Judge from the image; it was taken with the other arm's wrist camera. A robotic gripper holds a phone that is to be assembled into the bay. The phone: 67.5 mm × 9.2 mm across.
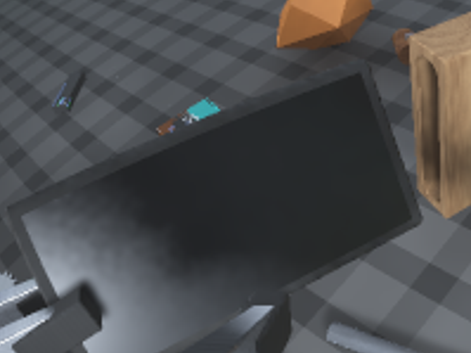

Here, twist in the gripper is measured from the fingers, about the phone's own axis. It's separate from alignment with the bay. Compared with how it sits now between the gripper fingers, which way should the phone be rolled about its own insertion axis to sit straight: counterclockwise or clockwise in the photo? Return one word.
clockwise
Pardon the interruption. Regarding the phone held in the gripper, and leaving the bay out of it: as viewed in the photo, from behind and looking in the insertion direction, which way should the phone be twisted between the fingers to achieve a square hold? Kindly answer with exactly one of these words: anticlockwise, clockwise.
clockwise
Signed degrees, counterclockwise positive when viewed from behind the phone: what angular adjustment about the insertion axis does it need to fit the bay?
-36
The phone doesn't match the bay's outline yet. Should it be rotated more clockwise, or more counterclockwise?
It should be rotated more clockwise.
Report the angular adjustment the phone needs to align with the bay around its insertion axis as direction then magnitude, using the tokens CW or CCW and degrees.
CW 36
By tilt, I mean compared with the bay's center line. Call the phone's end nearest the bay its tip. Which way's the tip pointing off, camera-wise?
Away from the camera.
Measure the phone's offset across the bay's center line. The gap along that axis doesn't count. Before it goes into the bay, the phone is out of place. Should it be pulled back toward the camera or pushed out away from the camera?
Pulled back
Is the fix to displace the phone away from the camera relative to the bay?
No
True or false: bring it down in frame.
True
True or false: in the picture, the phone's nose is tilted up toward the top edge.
False
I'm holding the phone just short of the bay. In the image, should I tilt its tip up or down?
Up
